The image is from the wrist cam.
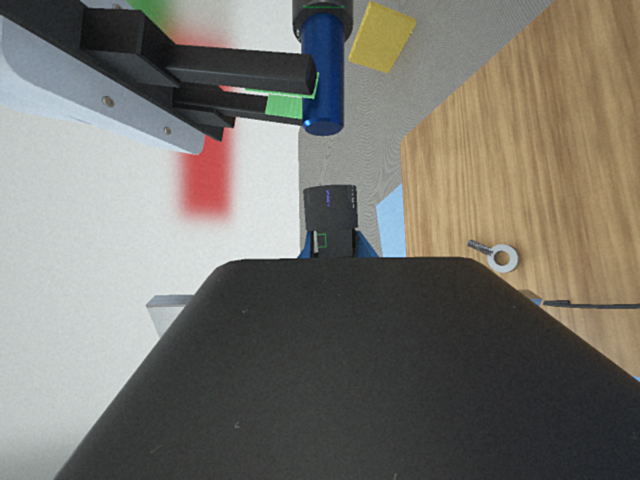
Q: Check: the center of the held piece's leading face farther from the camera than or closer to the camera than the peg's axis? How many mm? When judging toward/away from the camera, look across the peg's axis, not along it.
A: farther, 11.0 mm
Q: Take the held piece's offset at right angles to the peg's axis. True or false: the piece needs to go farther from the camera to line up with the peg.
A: False
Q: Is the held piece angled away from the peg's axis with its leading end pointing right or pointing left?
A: left
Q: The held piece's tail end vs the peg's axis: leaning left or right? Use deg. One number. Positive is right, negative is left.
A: 3
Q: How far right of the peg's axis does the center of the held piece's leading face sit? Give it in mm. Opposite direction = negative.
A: 3.2
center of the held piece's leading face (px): (329, 188)
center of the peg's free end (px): (323, 129)
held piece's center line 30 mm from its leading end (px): (332, 242)
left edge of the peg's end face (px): (304, 129)
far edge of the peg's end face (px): (323, 136)
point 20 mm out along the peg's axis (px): (323, 171)
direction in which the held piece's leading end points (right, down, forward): [-0.06, -0.99, -0.10]
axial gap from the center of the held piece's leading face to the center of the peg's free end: 27.0 mm
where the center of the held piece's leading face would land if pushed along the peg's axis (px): (329, 137)
